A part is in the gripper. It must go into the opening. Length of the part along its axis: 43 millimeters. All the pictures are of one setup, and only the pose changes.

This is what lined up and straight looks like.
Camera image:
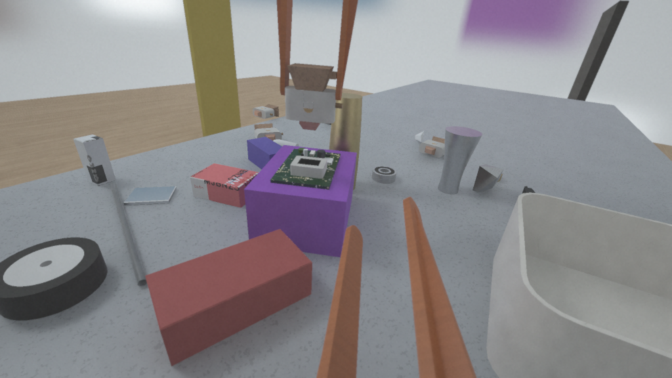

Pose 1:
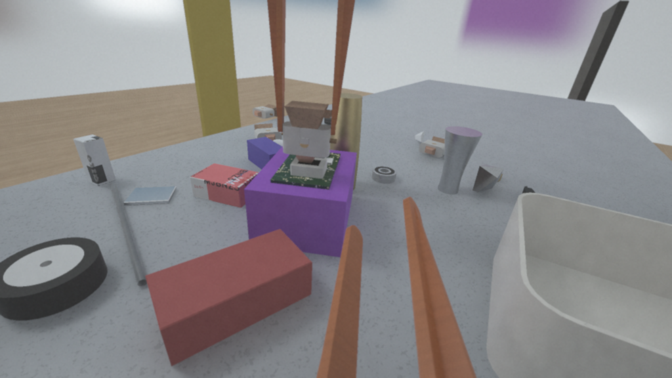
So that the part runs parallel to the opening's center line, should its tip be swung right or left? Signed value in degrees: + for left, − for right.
0
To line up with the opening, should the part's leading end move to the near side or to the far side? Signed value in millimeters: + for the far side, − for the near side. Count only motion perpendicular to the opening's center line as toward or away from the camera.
-1
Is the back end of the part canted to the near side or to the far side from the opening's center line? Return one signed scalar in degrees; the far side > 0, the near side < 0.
0
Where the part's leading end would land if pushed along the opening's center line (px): (306, 161)

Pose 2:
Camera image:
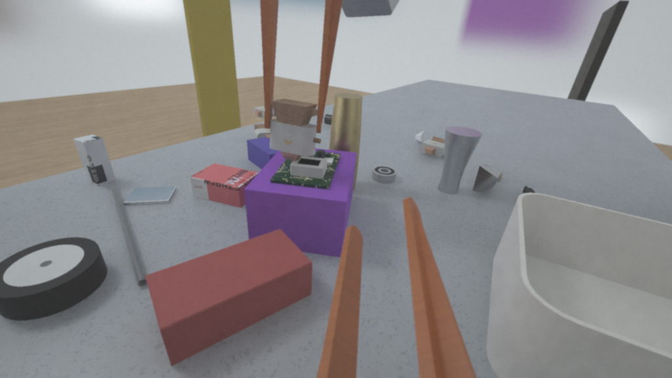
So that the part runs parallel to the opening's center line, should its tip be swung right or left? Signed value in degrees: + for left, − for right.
-3
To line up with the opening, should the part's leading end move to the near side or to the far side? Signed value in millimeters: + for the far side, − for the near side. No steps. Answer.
-4
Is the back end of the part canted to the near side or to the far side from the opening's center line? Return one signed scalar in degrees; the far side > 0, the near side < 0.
4
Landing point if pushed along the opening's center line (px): (291, 159)

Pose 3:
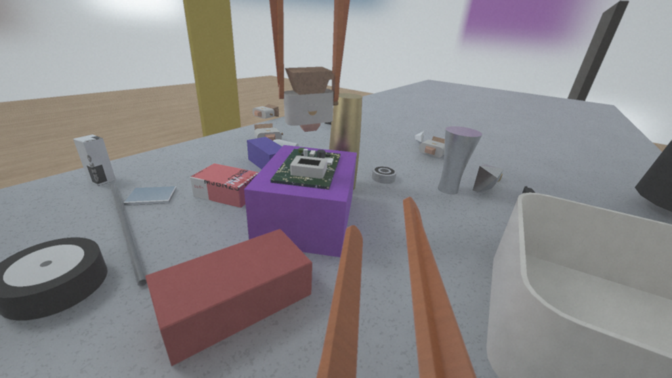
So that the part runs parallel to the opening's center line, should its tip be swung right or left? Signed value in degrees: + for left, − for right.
2
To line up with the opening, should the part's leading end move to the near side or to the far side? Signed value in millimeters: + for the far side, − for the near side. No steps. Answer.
-5
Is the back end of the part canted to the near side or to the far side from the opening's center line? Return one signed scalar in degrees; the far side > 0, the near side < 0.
-3
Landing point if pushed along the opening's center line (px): (308, 159)

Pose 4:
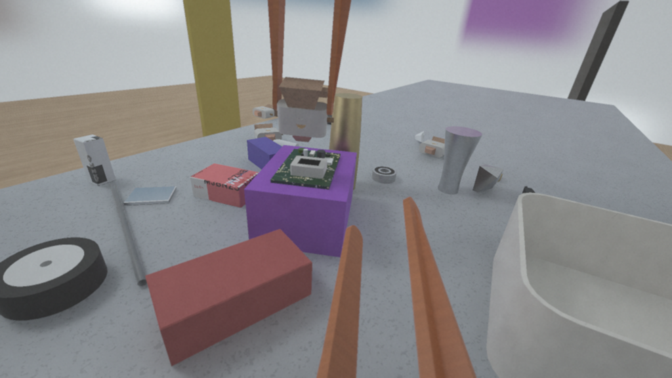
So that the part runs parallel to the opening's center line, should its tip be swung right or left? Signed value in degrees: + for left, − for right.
1
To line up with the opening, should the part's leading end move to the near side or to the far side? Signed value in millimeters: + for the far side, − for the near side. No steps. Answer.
-5
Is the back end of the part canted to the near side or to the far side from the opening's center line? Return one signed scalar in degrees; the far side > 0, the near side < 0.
-11
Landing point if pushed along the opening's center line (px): (302, 159)

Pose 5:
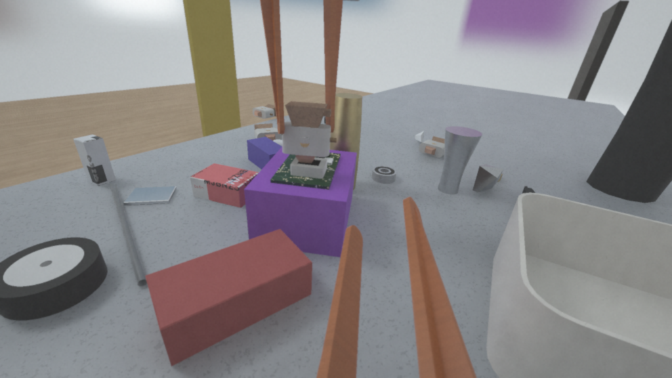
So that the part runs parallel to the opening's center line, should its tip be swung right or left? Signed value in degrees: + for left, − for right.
0
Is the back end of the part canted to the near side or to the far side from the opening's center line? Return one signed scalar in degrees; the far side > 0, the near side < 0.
3
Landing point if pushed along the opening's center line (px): (306, 161)

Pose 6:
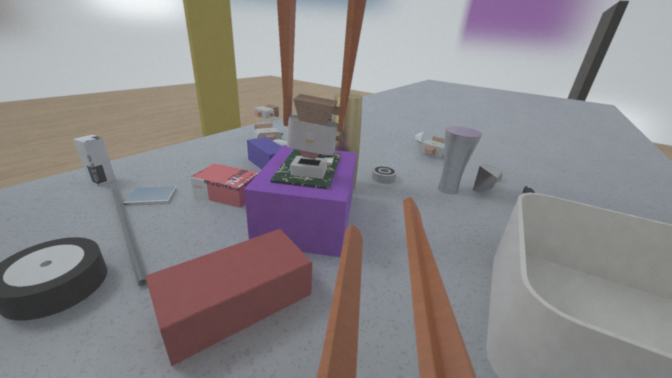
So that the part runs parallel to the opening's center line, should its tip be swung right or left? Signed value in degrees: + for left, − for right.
-5
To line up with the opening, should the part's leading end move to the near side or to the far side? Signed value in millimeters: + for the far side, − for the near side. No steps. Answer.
3
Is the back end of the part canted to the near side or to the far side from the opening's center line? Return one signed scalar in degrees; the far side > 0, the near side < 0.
-1
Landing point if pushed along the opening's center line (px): (309, 163)

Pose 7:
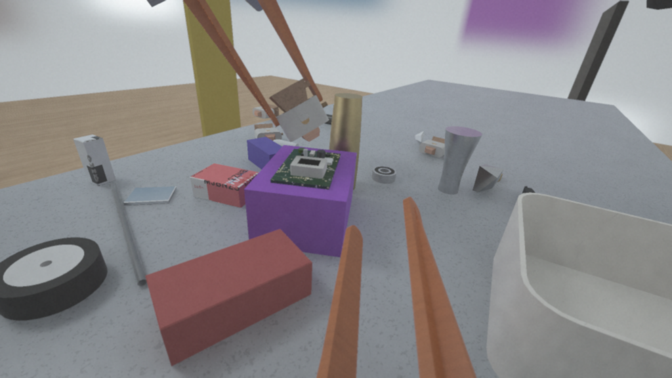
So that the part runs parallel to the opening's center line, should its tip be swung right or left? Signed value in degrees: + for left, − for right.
31
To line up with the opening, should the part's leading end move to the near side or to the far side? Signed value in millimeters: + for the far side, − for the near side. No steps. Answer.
-14
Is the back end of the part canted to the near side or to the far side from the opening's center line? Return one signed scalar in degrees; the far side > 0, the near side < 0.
8
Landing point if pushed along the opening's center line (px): (313, 155)
